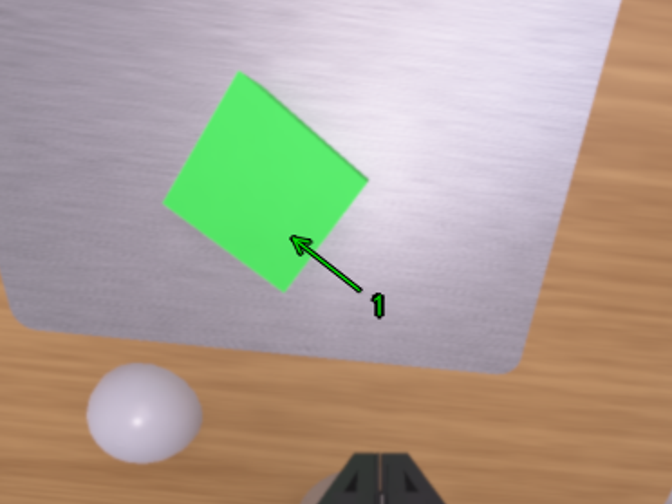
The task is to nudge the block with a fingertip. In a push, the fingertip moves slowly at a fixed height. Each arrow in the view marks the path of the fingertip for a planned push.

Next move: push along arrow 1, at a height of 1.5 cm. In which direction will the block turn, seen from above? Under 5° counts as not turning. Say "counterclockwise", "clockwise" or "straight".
clockwise
